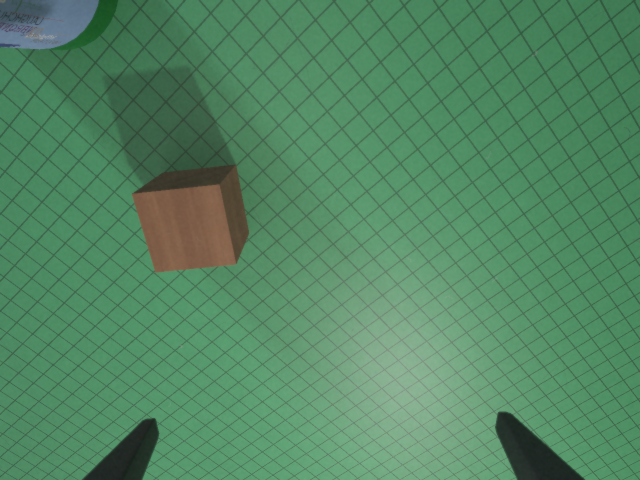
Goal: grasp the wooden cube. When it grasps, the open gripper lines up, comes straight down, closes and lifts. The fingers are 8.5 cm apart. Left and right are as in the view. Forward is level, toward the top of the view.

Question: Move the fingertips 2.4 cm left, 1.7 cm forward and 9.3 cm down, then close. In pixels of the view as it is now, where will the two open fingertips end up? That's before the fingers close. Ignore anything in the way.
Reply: (173, 228) and (365, 223)

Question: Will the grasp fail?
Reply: Yes

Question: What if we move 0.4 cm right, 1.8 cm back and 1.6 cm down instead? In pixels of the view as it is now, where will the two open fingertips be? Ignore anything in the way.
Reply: (198, 425) and (477, 420)

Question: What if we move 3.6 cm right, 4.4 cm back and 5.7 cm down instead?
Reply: (307, 392) and (508, 388)

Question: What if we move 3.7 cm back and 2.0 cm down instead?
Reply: (196, 460) and (453, 455)

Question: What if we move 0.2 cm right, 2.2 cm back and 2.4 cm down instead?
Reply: (202, 416) and (462, 411)

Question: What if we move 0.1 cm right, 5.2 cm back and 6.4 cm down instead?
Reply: (229, 395) and (420, 392)

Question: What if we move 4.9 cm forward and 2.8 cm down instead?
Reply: (166, 205) and (485, 198)

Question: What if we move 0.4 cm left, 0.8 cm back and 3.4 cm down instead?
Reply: (186, 363) and (440, 358)

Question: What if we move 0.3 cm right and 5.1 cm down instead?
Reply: (215, 312) and (447, 307)
